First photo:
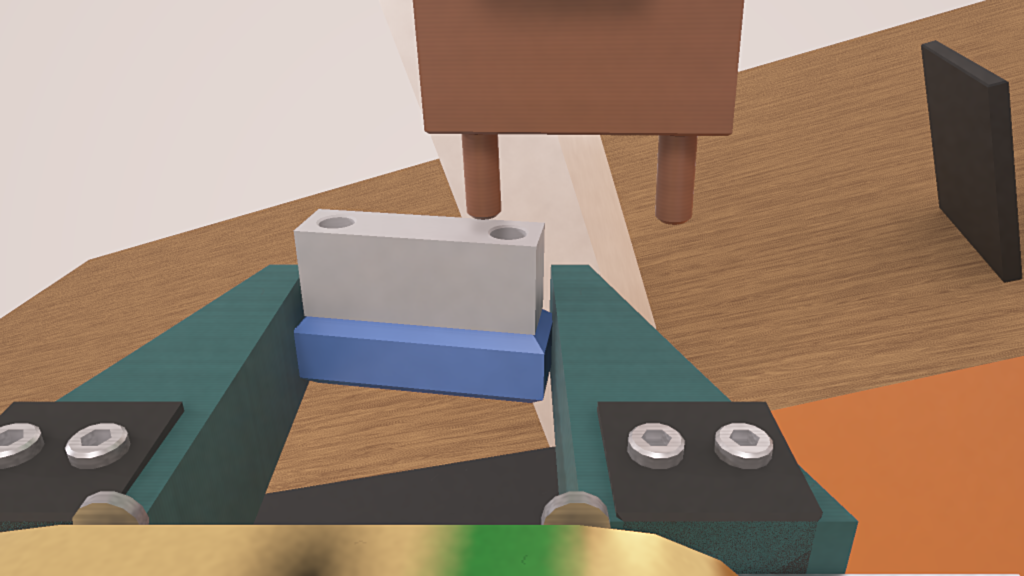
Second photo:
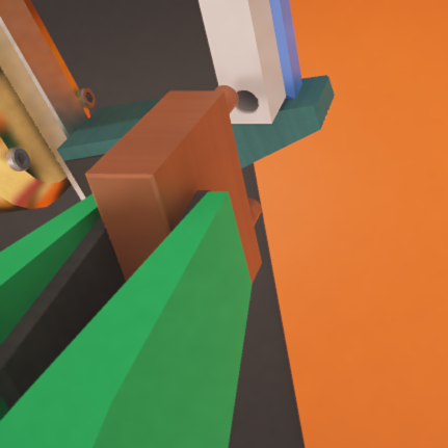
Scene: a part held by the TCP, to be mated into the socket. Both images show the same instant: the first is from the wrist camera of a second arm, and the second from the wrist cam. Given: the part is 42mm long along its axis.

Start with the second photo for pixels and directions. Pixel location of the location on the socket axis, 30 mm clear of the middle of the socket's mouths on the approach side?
(174, 113)
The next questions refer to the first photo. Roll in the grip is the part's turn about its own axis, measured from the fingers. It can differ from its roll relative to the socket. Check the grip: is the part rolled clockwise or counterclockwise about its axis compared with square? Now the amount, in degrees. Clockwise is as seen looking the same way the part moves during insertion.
0°
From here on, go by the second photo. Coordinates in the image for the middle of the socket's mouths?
(232, 41)
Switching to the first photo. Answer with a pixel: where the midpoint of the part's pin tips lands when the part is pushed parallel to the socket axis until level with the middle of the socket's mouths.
(575, 242)
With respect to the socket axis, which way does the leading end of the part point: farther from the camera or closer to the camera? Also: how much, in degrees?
Farther, 1°
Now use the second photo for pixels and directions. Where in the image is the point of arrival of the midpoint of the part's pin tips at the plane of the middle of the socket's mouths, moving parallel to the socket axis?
(244, 145)
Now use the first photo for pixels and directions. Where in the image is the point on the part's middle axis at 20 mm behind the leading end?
(576, 54)
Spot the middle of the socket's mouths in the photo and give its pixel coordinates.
(421, 226)
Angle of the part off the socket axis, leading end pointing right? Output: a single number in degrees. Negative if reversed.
+2
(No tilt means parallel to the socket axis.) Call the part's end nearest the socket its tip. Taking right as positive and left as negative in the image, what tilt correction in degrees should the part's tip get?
-2°
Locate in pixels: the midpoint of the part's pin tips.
(576, 217)
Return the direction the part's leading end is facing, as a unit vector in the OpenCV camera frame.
[0.04, 0.89, 0.45]
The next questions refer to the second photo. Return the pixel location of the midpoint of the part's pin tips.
(240, 153)
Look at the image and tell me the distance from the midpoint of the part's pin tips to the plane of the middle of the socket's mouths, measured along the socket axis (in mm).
3.4 mm
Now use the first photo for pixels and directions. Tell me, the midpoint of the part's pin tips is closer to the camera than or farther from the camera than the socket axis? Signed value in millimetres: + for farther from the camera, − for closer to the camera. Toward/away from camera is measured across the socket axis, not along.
-5.8
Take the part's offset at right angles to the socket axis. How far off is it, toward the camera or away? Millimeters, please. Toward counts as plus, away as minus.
+5.8 mm
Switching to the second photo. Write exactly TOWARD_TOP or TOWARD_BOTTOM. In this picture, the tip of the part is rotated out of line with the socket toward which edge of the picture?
TOWARD_BOTTOM
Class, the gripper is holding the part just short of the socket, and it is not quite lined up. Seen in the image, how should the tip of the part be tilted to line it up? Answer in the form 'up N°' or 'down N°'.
up 2°
